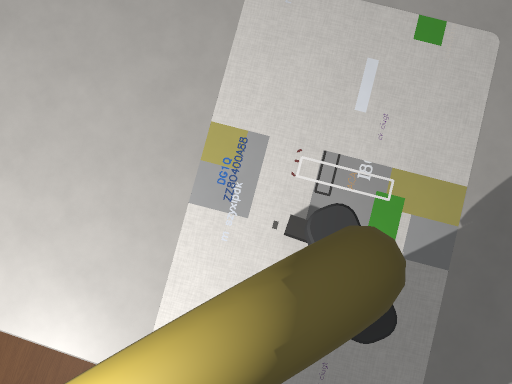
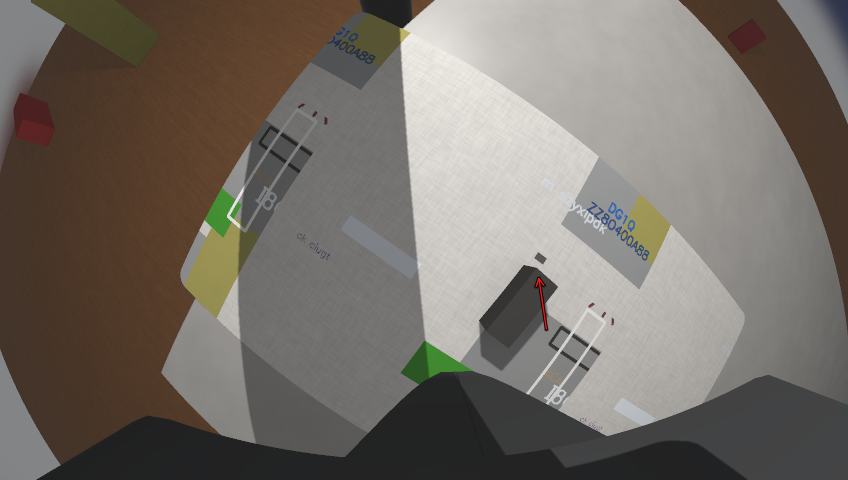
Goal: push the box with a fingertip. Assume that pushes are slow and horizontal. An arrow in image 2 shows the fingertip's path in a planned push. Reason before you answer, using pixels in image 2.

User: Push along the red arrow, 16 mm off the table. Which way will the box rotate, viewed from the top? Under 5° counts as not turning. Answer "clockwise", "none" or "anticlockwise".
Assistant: Center of mass: (517, 304)
Path: (546, 329) to (538, 278)
Looking along the push, its line passes 24 mm right of the center of mass.
Pushing on the right turns it counterclockwise.
Answer: anticlockwise
